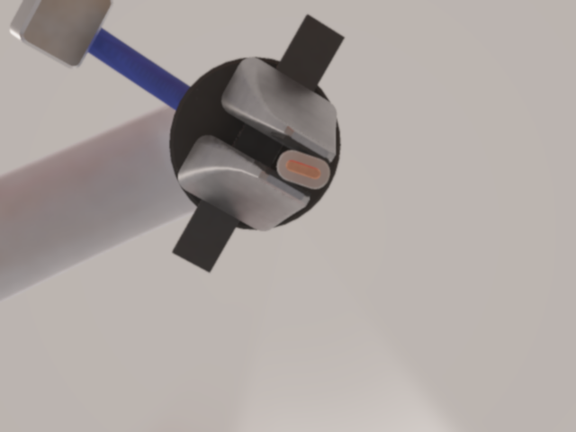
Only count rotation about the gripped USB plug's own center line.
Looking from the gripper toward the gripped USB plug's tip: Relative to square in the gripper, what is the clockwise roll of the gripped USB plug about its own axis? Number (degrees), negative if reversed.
11
